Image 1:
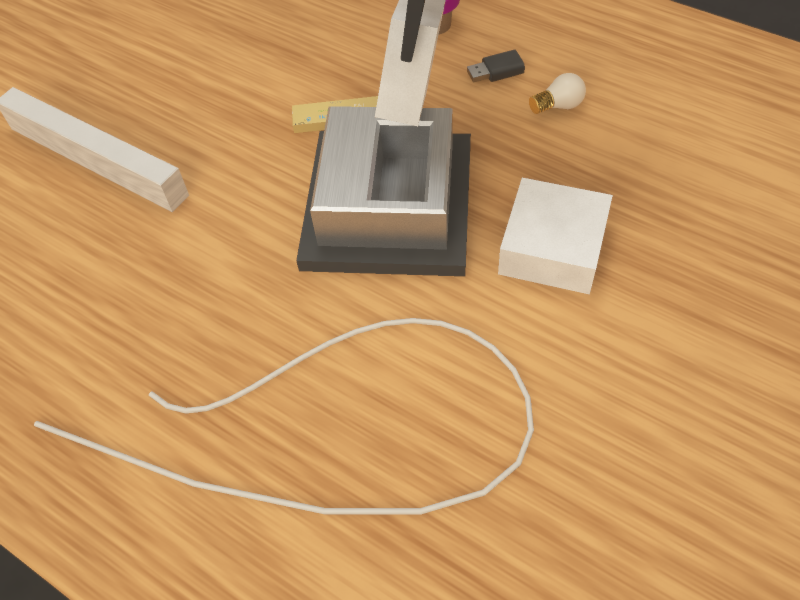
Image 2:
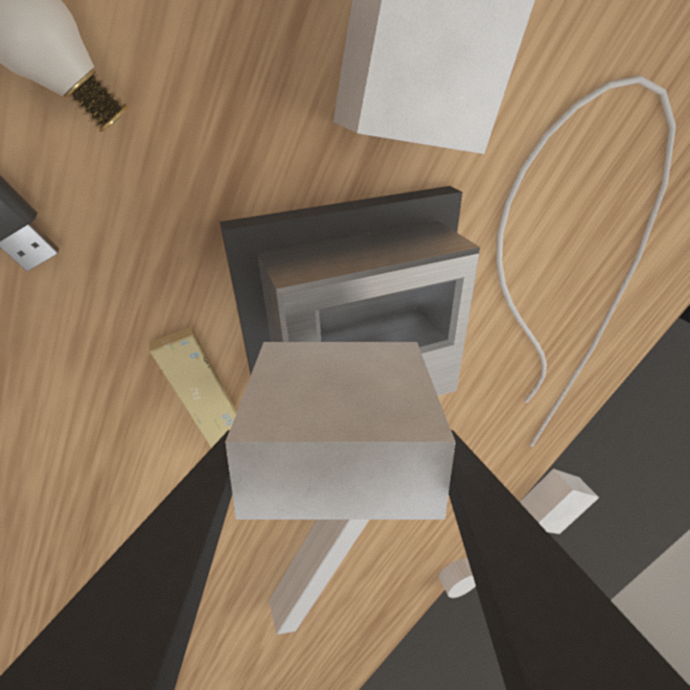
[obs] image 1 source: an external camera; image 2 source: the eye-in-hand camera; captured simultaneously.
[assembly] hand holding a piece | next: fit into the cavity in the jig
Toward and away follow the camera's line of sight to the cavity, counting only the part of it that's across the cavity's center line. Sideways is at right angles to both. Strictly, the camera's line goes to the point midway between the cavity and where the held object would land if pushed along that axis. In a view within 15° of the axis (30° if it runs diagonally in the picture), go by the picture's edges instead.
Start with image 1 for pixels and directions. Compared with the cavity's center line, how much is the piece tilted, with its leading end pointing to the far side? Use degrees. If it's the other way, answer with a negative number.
-19

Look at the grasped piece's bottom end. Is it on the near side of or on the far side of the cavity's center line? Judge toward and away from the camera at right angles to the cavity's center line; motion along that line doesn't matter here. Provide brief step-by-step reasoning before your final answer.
Image 1: leading end at (402, 103), cavity at (401, 159)
Image 2: leading end at (340, 373), cavity at (391, 329)
Let g be the gap along the axis, d the offset away from image 1's camera, and s the offset to the right in image 1
s ≈ 2.6 mm
In image 1 it looks 30.9 mm out along the axis: 0.69 g + 0.72 d = 30.9
In image 2 it looks 0.1 mm out along the axis: 0.68 g - 0.33 d - 0.65 s = 0.1
Solving: g = 16.0 mm, d = 27.6 mm
Answer: far side

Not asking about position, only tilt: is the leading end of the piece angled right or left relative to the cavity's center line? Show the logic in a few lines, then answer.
Leading end at (402, 103)
20 mm back along its center line: (408, 68)
If it were straight, that would be at (400, 75)
The difference has a component of 8.7 px right
At about 1.85 px/mm, that's 8.7 / 1.85 = 4.7 mm
Its tail end leans asin(4.7 / 20) = 14° that way, so its leading end points left
Answer: left

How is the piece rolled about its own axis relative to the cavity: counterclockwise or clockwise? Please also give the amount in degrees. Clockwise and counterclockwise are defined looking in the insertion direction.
clockwise, 4°

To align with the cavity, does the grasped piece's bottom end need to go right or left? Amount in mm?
left, 2.6 mm
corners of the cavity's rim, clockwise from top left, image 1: (379, 122), (430, 123), (424, 198), (370, 197)
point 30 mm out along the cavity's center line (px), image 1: (398, 119)
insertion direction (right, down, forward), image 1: [0.05, 0.56, 0.83]
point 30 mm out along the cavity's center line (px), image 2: (431, 375)
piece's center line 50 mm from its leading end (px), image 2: (340, 473)
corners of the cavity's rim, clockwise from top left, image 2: (320, 313), (459, 282), (450, 342), (325, 375)
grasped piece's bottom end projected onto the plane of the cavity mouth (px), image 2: (325, 347)
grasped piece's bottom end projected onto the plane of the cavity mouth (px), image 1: (403, 124)
